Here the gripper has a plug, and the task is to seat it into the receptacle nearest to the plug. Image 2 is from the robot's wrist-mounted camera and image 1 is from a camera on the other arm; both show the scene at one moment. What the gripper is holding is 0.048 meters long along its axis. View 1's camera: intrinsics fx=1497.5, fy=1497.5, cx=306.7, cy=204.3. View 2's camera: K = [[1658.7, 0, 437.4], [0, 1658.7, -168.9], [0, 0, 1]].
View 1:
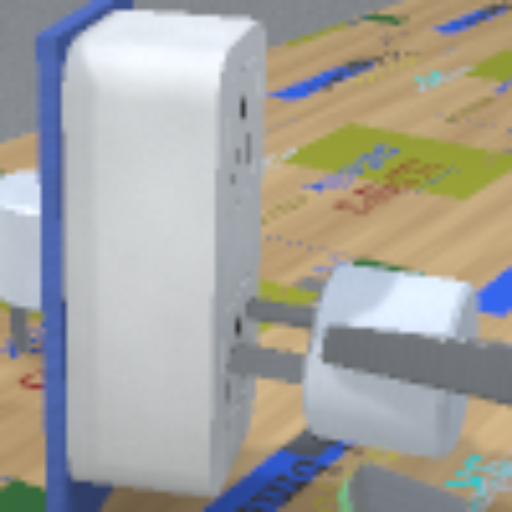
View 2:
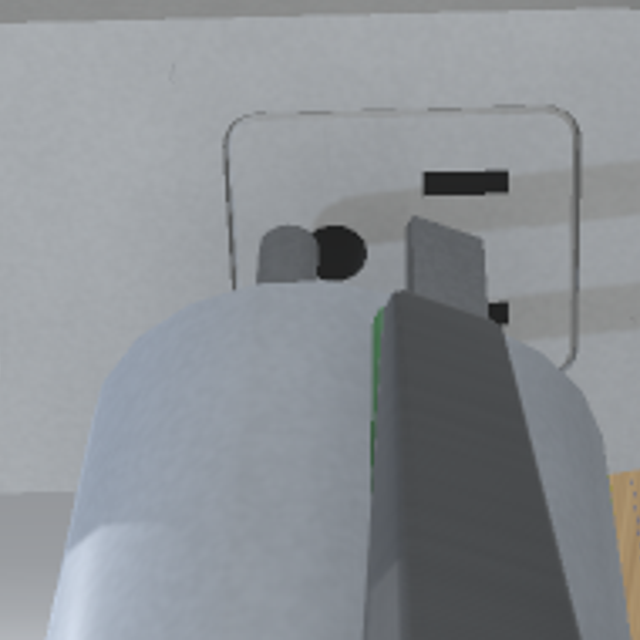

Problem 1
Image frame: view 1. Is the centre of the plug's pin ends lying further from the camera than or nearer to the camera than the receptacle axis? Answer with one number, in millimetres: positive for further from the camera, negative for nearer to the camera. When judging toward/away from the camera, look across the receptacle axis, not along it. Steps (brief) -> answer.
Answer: View 1: tip at (243, 335), receptacle at (237, 351)
View 2: tip at (355, 265), receptacle at (405, 251)
Let g be the gap along the axis, d the offset away from view 1's camera, and s the offset downward in view 1
s ≈ -3.6 mm
In view 1 it looks 1.0 mm out along the axis: 0.98 g + 0.19 d = 1.0
In view 2 it looks 1.0 mm out along the axis: 0.55 g - 0.75 d + 0.35 s = 1.0
Solving: g = 1.4 mm, d = -2.0 mm
Answer: -2.0
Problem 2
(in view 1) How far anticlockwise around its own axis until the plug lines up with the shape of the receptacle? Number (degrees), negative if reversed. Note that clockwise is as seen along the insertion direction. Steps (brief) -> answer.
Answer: Across its tip, its midline runs from (237, 372) to (250, 297)
Matched to the receptacle, that would run from (243, 369) to (244, 300)
So it's rolled about 25° clockwise
Answer: 25
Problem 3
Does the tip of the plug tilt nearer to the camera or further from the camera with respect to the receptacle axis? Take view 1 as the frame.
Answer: further
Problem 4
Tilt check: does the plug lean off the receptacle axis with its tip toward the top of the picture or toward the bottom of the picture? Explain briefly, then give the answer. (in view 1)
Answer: Tip at (243, 335)
10 mm back along its center line: (287, 342)
If it were straight, that would be at (289, 340)
The difference has a component of 2.4 px toward the bottom of the picture
At about 4.66 px/mm, that's 2.4 / 4.66 = 0.5 mm
Its tail end leans asin(0.5 / 10) = 3° that way, so its tip points toward the top of the picture
Answer: up
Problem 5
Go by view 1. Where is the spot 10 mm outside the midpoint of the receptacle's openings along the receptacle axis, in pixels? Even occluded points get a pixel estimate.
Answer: (282, 356)
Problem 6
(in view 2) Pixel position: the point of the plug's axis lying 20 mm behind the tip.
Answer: (349, 459)
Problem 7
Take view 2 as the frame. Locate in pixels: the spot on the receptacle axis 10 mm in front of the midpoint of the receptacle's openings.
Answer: (406, 325)
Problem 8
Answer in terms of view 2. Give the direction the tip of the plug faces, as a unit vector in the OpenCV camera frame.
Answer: [-0.02, -0.46, 0.89]
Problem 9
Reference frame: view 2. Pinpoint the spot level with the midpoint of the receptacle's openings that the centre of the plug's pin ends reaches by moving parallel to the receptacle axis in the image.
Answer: (355, 255)
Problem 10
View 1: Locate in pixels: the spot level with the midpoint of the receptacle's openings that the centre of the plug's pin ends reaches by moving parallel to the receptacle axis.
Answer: (237, 334)
